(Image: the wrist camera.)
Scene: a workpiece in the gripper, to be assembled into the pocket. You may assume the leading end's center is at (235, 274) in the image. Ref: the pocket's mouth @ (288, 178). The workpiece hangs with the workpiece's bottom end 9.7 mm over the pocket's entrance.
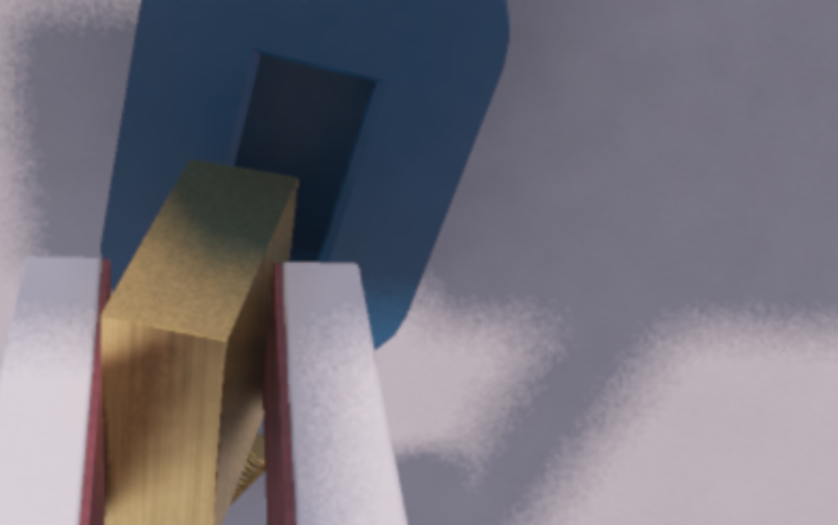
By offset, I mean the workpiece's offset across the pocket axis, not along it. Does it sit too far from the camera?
Yes.

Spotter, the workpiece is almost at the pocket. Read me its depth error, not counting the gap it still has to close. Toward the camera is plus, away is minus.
-5.3 mm

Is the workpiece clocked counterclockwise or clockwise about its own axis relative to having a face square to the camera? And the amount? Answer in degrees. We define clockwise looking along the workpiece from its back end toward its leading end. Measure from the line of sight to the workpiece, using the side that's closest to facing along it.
17 degrees counterclockwise

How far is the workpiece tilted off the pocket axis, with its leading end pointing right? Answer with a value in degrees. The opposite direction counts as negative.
+8

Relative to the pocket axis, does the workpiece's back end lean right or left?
left

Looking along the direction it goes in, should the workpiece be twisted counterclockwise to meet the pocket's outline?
No.

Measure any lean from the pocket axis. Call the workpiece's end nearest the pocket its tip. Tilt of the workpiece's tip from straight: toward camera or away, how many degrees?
Away, 4°

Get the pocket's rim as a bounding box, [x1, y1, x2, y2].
[211, 58, 376, 284]

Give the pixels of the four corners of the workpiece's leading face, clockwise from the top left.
(190, 158), (298, 177), (276, 379), (180, 359)

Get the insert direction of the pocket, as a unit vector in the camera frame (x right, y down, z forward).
[0.16, -0.70, 0.70]

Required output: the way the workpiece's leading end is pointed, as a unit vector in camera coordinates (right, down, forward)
[0.28, -0.62, 0.73]

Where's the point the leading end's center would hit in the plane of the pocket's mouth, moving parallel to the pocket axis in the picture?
(247, 215)

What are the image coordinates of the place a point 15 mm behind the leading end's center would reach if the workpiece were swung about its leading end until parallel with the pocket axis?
(214, 377)
